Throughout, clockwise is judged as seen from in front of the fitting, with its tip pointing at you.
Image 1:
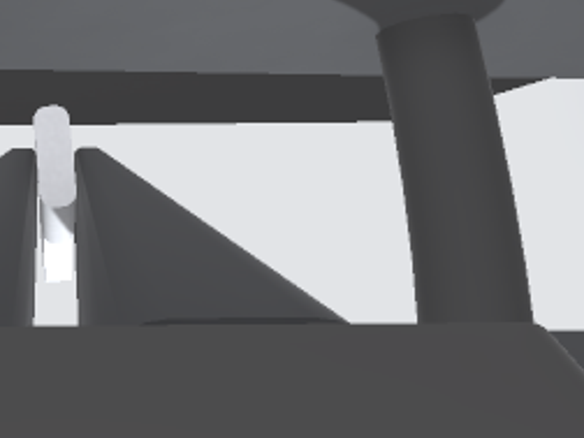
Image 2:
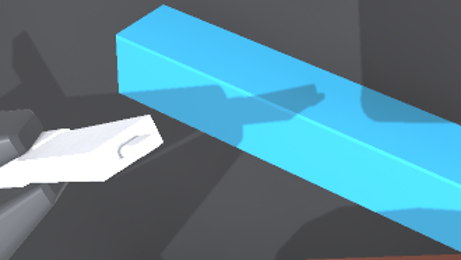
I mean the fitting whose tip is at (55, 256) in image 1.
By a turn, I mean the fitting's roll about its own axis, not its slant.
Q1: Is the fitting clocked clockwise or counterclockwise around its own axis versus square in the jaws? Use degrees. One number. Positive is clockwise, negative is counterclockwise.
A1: 4.8
